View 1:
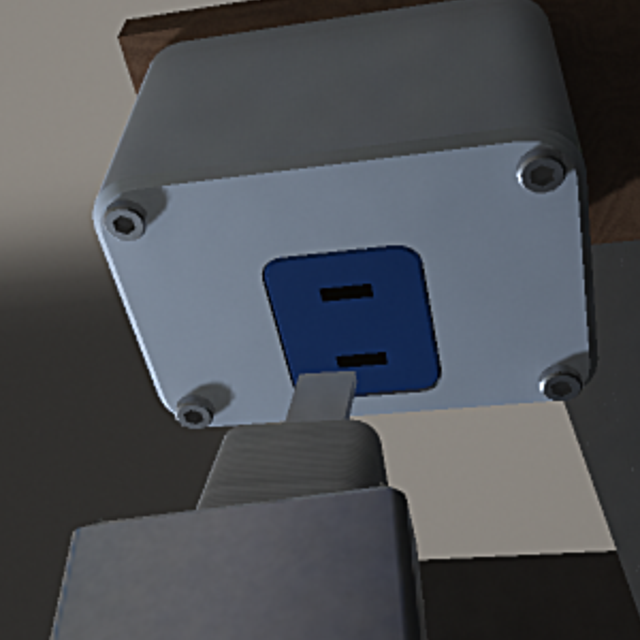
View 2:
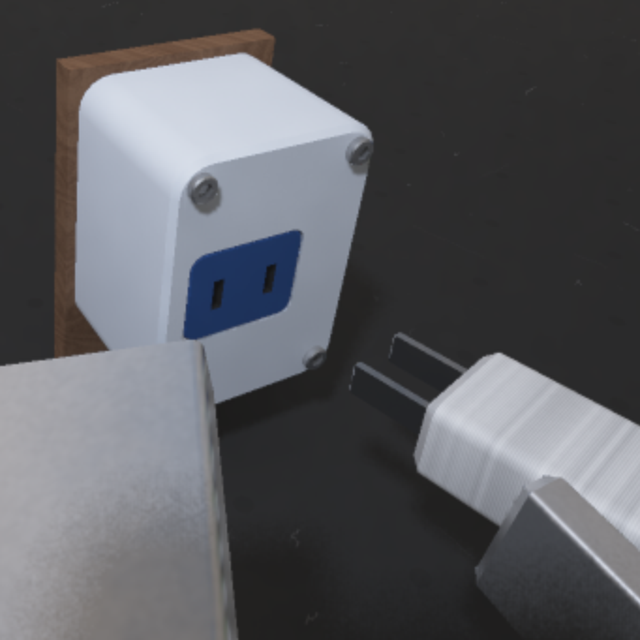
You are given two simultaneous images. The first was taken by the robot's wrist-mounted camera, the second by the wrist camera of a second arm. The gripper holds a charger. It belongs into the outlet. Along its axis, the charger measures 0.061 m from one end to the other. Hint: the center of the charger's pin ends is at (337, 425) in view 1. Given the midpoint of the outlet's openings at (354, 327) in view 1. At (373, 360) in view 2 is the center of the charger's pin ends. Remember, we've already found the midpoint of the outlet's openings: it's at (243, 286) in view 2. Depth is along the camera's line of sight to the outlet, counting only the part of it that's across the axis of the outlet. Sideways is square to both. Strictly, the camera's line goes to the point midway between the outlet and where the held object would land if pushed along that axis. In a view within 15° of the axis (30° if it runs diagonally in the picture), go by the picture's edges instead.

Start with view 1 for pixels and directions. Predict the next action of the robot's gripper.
Tilt the charger's rear end 5 degrees right and 14 degrees away from the camera, pivoting on its tip. Move the charger 1.4 mm right and 9.8 mm away from the camera. Then push it straight in.
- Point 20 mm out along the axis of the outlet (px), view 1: (348, 435)
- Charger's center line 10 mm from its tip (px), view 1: (325, 478)
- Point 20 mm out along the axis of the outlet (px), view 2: (305, 347)
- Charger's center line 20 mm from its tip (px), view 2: (476, 421)
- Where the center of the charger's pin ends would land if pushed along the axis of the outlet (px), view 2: (282, 277)
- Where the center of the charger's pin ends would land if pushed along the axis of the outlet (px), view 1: (347, 272)
